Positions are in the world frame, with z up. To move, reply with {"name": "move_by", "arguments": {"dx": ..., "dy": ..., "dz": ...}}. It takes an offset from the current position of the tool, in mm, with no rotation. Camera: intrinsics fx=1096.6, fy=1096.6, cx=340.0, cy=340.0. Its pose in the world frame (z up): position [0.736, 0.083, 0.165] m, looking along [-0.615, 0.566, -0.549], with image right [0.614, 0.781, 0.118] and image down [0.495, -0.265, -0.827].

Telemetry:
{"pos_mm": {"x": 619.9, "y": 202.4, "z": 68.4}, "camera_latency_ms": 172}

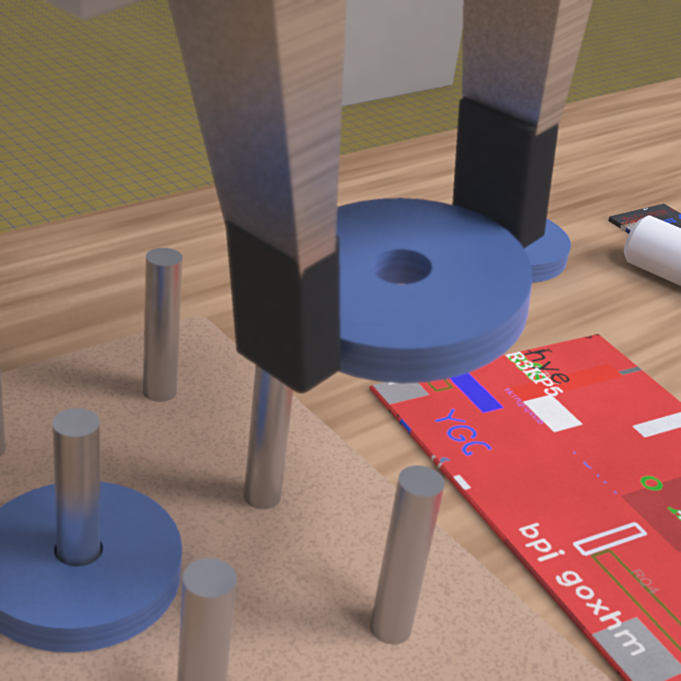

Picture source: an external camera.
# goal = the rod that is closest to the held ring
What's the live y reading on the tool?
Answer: 202.4 mm

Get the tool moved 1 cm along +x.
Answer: {"name": "move_by", "arguments": {"dx": 10.0, "dy": 0.0, "dz": 0.0}}

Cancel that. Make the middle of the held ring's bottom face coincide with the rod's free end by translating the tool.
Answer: {"name": "move_by", "arguments": {"dx": 6.3, "dy": 8.1, "dz": -40.8}}
